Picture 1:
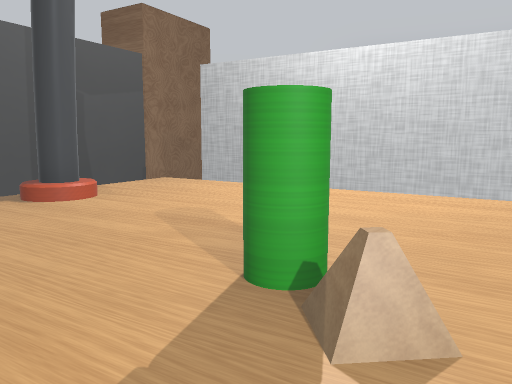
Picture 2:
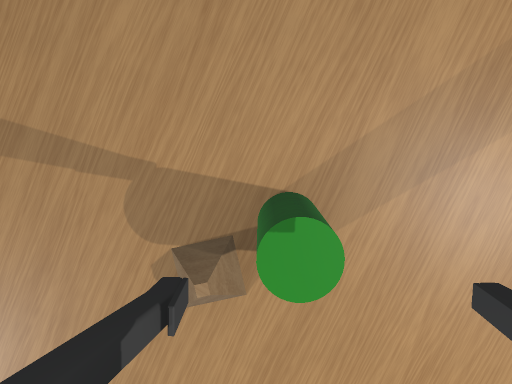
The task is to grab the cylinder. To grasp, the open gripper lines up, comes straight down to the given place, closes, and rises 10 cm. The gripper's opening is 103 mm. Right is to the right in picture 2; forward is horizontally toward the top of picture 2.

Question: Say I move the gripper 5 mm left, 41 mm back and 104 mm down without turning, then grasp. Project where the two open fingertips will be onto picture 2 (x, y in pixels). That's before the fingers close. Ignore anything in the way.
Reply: [208, 296] and [379, 299]

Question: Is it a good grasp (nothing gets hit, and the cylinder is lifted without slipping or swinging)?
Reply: No

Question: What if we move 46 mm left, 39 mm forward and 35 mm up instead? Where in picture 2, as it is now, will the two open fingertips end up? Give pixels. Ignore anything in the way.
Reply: [2, 198] and [372, 204]

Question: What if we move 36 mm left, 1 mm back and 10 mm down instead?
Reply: [100, 283] and [365, 288]

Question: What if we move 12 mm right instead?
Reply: [221, 290] and [504, 295]

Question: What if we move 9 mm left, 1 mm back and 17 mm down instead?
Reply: [174, 277] and [430, 282]
